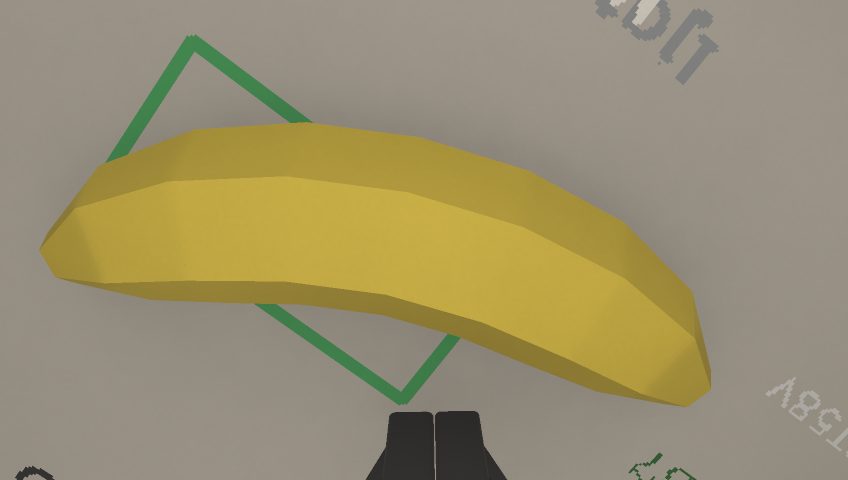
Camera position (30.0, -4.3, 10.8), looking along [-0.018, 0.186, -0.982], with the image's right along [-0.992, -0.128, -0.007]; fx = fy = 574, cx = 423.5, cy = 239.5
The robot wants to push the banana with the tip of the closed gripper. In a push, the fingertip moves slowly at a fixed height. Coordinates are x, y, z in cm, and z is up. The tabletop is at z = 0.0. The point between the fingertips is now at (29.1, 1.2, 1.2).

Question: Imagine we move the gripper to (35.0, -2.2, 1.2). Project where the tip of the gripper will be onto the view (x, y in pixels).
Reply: (114, 221)

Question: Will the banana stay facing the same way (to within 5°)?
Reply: No.
